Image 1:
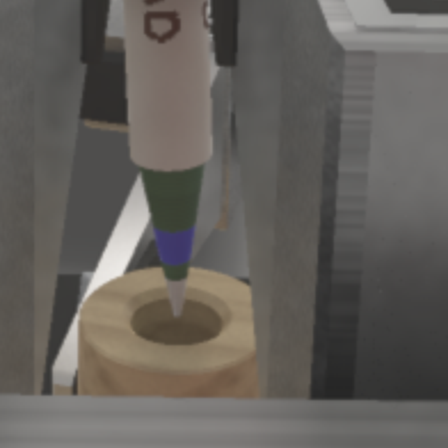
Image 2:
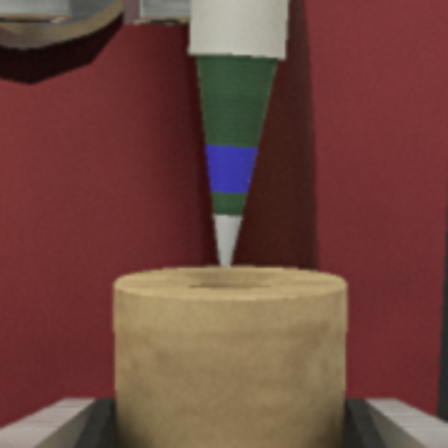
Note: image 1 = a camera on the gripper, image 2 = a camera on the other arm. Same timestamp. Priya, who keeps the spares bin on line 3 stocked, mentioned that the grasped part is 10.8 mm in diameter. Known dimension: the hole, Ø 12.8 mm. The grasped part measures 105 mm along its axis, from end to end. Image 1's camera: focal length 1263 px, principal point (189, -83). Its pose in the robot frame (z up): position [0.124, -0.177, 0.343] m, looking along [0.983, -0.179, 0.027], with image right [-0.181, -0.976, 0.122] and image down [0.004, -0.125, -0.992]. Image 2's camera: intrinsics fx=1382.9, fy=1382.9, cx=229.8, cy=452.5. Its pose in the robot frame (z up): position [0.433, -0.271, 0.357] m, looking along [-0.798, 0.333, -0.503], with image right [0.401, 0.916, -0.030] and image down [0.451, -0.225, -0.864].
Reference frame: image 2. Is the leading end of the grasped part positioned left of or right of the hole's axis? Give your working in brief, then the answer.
Leading end at (224, 265), hole at (230, 280)
Gap along the axis ≈ 1.4 mm
Pushed straight in, it lands at (225, 277)
Its miss has a component of 5.2 px left
Scale that way ≈ 8.56 px/mm
Offset = 5.2 / 8.56 = 0.6 mm
So: Left

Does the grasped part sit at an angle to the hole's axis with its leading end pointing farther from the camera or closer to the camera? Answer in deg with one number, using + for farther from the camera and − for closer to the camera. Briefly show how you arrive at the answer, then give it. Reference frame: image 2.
If it were straight, the grasped part would be seen about 83° from end-on
It's seen about 84° from end-on
Its back end leans 84 - 83 = 1° farther from the camera, so its leading end points closer to the camera
So: -1

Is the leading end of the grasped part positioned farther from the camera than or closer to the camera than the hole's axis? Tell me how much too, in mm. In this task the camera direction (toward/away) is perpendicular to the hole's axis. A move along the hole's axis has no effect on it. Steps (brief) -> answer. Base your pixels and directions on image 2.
Image 2: leading end at (224, 265), hole at (230, 280)
Image 1: leading end at (177, 314), hole at (176, 314)
Let g be the gap along the axis, d the offset away from image 2's camera, and s the offset to the right in image 2
s ≈ -0.6 mm
In image 2 it looks 1.7 mm out along the axis: 0.99 g + 0.13 d = 1.7
In image 1 it looks 0.1 mm out along the axis: 0.86 g - 0.5 d + 0.12 s = 0.1
Solving: g = 1.4 mm, d = 2.1 mm
So: Farther, 2.1 mm

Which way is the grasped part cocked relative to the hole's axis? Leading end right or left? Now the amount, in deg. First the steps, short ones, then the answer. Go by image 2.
Leading end at (224, 265)
20 mm back along its center line: (235, 90)
If it were straight, that would be at (224, 89)
The difference has a component of 10.2 px right
At about 8.78 px/mm, that's 10.2 / 8.78 = 1.2 mm
Its back end leans asin(1.2 / 20) = 3° that way, so its leading end points left
So: Left, 3°
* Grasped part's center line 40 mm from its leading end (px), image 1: (166, 35)
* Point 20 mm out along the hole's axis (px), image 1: (180, 180)
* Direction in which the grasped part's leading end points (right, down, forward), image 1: [0.03, 0.97, 0.24]
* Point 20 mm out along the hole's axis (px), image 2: (230, 102)
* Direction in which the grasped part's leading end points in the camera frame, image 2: [-0.06, 0.97, 0.23]
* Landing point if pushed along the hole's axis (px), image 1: (177, 323)
